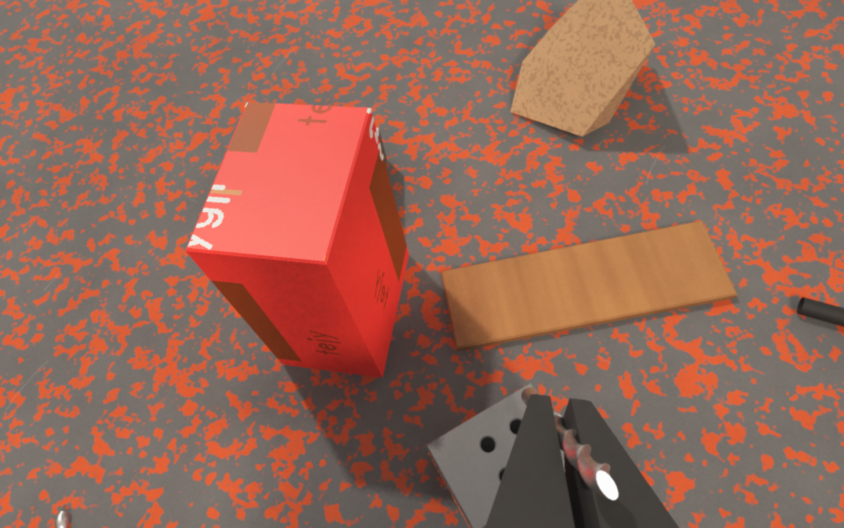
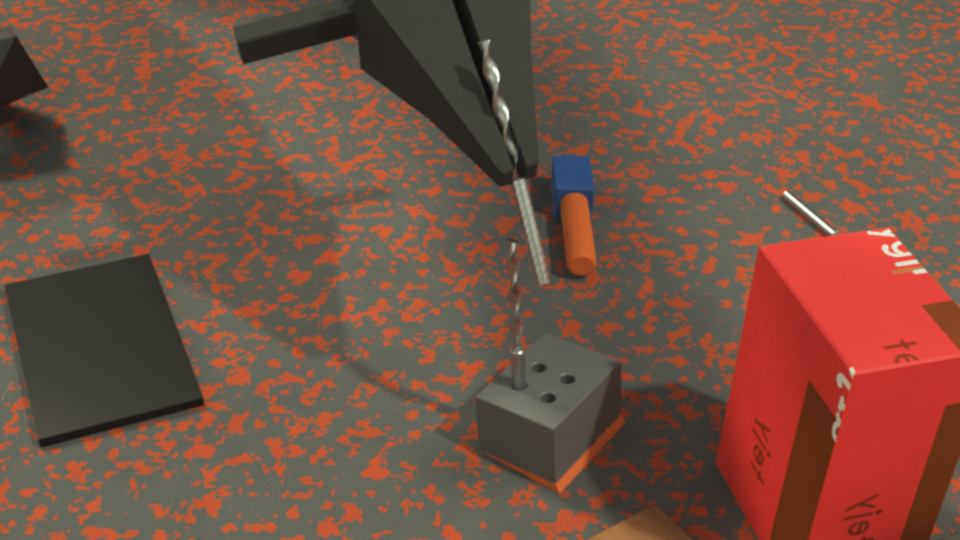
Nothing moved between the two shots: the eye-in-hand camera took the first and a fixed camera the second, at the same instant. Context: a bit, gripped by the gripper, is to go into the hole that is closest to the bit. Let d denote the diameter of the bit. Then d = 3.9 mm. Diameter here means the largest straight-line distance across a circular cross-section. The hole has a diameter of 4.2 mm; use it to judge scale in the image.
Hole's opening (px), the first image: (517, 426)
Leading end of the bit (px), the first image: (529, 395)
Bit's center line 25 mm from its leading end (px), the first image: (549, 419)
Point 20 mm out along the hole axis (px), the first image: (523, 412)
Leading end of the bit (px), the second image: (544, 284)
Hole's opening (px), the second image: (548, 397)
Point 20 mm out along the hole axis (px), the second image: (546, 338)
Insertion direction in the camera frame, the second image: [0.06, 0.83, 0.55]
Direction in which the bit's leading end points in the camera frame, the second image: [0.25, 0.94, 0.22]
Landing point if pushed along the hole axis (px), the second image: (548, 397)
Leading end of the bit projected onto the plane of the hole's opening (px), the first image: (517, 426)
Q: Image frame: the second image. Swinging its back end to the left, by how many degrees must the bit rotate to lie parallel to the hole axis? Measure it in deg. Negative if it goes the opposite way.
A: -12
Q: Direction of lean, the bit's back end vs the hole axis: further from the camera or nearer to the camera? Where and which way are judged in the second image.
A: Further
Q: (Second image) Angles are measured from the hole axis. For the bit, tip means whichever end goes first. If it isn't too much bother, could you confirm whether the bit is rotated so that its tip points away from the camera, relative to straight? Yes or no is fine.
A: No
